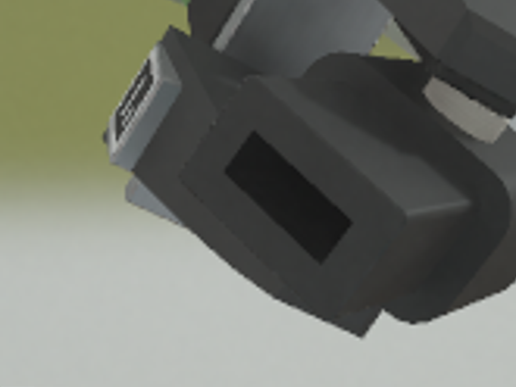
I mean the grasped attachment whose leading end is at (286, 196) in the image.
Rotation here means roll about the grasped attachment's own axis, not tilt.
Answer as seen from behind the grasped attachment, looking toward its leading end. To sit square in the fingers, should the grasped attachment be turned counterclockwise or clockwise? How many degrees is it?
3° clockwise
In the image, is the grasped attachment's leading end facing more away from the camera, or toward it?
toward
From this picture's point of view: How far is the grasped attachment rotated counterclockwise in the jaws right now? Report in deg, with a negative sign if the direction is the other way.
-3
